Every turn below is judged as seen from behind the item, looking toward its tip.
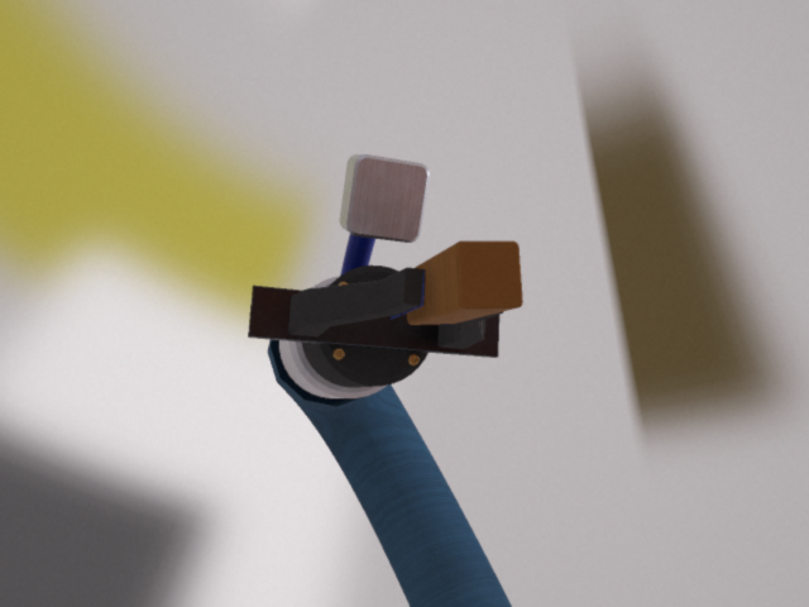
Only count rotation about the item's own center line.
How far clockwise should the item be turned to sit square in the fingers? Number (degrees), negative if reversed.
-7

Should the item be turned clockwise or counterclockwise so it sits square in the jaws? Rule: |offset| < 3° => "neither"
Counterclockwise
